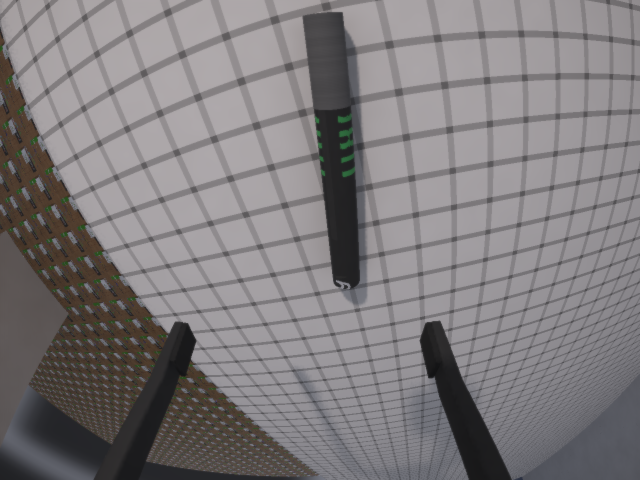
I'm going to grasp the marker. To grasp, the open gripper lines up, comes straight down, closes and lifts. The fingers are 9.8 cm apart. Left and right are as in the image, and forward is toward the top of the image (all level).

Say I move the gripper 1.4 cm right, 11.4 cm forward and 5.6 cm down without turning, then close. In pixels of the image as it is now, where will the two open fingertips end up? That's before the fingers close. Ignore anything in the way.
(219, 29) and (458, 29)

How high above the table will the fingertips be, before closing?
1.0 cm

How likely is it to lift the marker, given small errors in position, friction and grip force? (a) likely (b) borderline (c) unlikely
b
